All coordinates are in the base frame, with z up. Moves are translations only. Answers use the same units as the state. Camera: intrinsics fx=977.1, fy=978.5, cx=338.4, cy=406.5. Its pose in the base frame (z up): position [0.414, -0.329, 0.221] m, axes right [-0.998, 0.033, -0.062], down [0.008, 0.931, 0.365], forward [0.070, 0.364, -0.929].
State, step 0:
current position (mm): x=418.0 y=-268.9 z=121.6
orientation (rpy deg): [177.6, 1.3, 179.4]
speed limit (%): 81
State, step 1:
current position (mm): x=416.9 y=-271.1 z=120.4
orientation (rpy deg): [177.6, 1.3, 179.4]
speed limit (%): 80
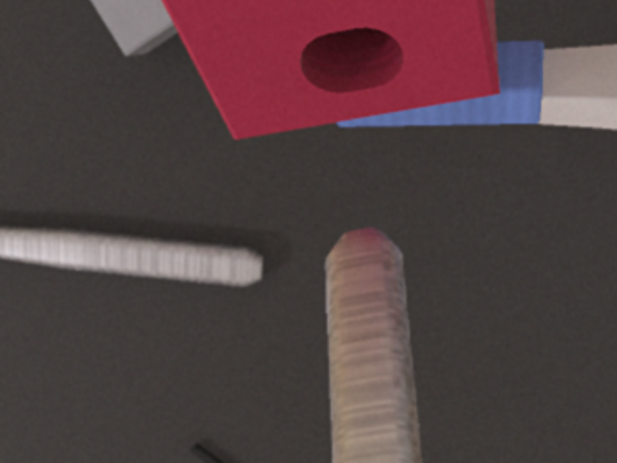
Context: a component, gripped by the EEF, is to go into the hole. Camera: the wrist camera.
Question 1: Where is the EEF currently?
x=416.9 y=-271.1 z=120.4
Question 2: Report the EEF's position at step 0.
x=418.0 y=-268.9 z=121.6
